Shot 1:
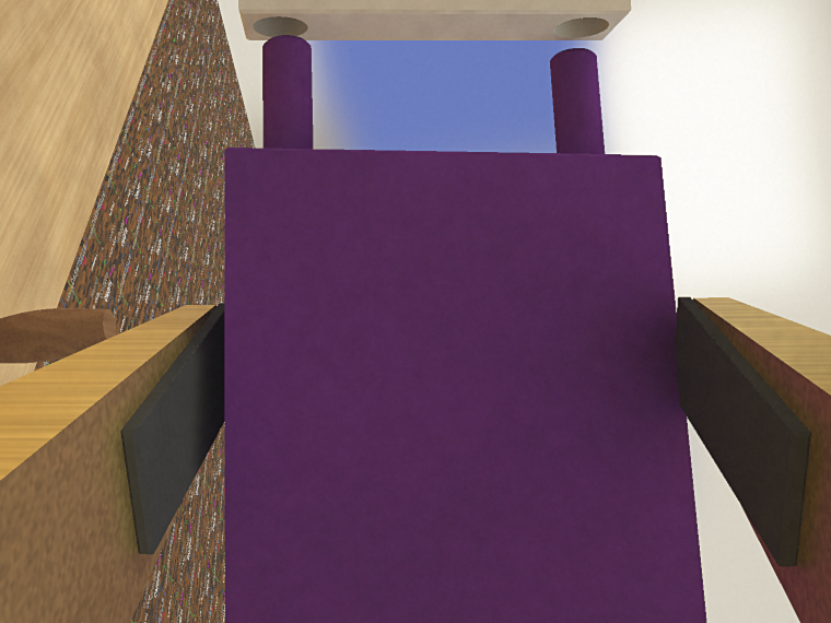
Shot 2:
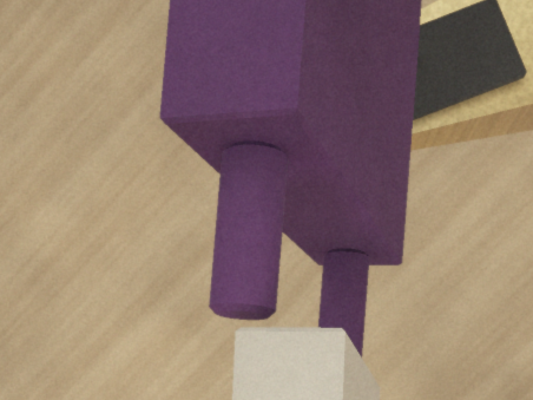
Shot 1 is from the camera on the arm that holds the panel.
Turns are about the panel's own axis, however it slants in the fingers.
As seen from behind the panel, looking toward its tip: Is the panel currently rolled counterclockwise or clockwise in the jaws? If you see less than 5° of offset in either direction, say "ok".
clockwise
